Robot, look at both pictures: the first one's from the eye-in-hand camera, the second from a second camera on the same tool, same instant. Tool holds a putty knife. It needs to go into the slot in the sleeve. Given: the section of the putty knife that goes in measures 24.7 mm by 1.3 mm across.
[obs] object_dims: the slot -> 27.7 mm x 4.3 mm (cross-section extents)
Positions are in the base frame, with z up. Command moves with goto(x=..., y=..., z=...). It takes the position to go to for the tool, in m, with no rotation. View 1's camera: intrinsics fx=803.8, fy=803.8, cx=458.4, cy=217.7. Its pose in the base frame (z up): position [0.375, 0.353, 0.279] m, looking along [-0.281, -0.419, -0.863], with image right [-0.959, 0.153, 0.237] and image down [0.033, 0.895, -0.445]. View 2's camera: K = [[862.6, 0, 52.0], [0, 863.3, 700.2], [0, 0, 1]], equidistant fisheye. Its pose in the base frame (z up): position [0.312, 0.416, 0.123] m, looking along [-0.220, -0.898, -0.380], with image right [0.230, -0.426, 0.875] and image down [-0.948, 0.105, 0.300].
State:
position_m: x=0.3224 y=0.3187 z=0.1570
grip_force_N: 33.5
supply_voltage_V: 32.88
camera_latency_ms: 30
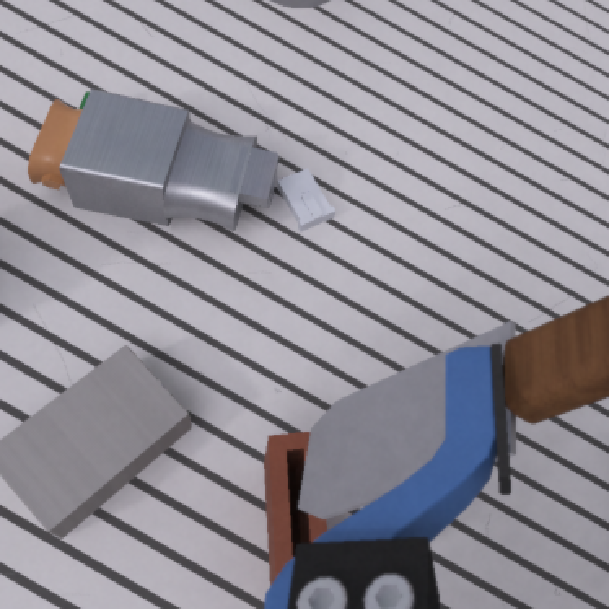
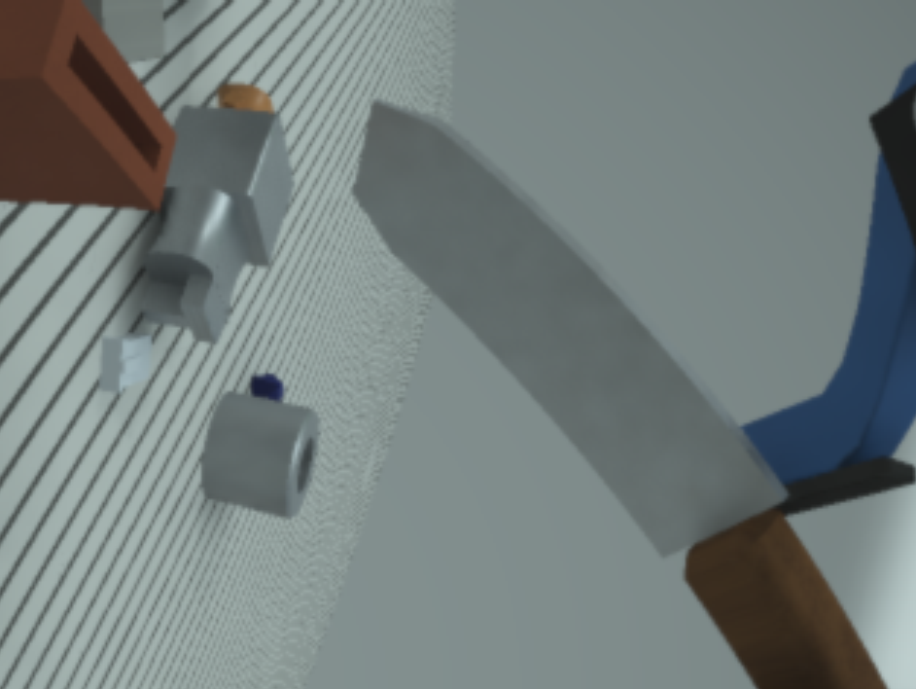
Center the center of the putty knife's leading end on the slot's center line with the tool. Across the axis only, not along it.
goto(x=0.3223, y=0.3235, z=0.1570)
